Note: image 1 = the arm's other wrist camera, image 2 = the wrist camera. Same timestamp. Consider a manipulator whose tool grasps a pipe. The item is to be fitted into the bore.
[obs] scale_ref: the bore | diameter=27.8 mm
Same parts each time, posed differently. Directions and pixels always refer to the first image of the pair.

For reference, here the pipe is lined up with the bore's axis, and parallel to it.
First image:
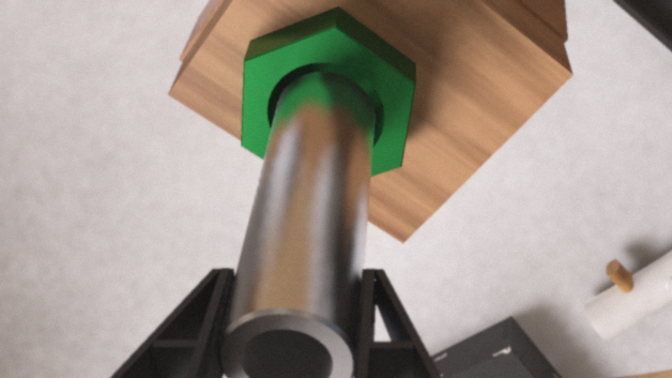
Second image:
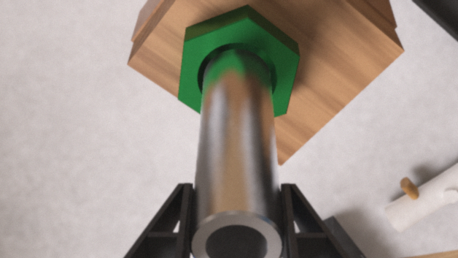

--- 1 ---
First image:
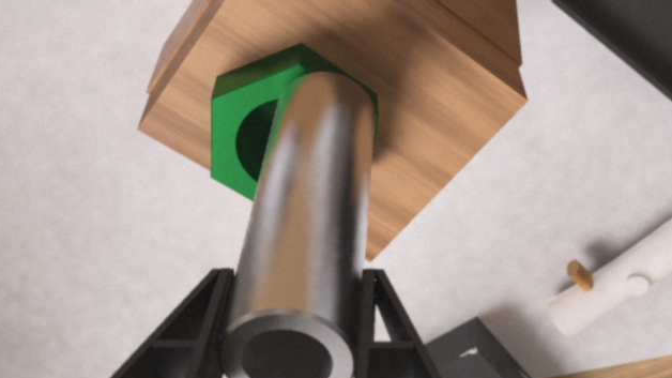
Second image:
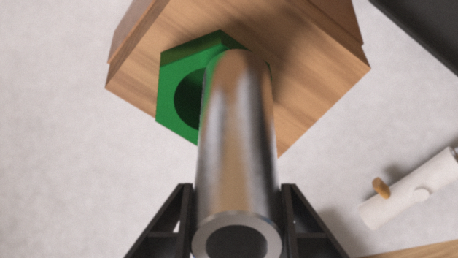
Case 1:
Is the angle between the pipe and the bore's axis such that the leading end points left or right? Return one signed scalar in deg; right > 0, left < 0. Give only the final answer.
3.1
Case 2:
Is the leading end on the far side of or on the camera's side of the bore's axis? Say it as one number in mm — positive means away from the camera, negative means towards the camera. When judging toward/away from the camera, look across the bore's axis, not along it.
-11
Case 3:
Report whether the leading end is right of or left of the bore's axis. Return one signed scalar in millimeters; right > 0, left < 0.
7
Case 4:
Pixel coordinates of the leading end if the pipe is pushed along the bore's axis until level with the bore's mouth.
(326, 112)
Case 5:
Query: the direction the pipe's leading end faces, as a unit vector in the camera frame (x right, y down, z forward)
[0.01, -0.64, 0.77]
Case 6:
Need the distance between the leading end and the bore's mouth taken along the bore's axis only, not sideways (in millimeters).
2

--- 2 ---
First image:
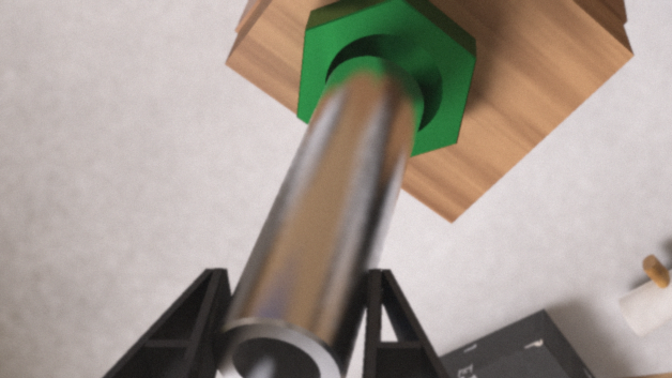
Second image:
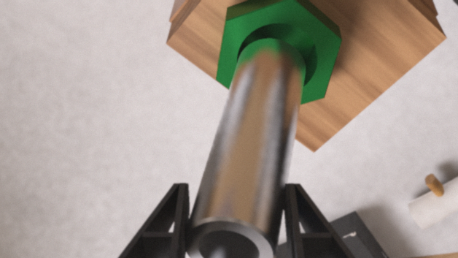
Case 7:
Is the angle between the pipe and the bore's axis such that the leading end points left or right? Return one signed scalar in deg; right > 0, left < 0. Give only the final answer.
7.0
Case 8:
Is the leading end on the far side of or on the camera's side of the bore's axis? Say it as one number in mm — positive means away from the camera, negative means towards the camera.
1
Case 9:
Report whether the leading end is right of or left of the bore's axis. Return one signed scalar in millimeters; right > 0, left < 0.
-2
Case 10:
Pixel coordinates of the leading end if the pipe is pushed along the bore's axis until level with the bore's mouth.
(375, 91)
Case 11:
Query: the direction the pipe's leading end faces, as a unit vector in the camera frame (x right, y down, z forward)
[0.18, -0.69, 0.70]
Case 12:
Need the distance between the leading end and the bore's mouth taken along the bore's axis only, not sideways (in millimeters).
4

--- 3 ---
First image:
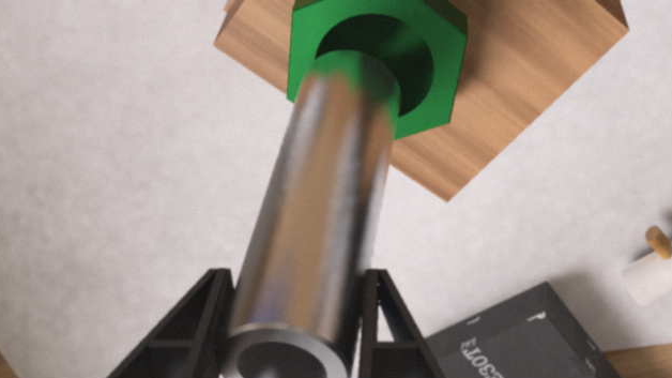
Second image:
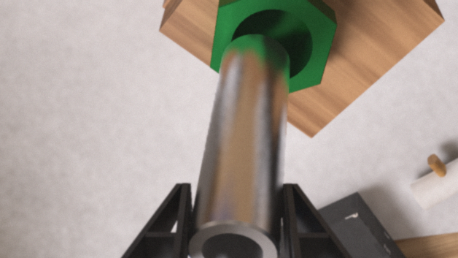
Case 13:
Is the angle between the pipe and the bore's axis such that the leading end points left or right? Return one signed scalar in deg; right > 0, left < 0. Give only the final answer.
2.5
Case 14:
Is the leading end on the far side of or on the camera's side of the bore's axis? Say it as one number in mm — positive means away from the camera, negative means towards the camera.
5
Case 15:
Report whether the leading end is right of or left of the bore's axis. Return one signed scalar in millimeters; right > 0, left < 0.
-4
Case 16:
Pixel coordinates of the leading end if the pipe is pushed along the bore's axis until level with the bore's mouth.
(352, 85)
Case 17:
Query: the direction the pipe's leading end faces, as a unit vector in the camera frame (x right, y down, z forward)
[0.10, -0.71, 0.70]
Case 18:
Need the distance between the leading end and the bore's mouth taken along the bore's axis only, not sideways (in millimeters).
4

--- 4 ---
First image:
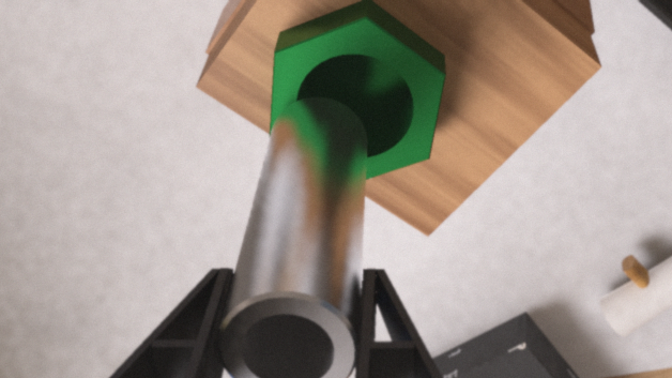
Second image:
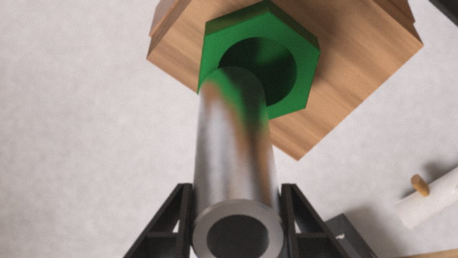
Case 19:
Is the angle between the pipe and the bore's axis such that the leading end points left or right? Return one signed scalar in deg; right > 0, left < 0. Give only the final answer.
-0.5
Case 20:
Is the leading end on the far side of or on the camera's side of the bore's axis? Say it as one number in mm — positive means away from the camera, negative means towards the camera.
10
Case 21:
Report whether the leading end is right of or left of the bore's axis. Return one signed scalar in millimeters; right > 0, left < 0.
-7
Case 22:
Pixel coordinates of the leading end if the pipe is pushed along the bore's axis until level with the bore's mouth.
(319, 138)
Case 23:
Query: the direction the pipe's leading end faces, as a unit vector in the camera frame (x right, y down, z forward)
[-0.01, -0.54, 0.84]
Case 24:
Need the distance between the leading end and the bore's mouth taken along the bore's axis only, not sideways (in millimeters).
2
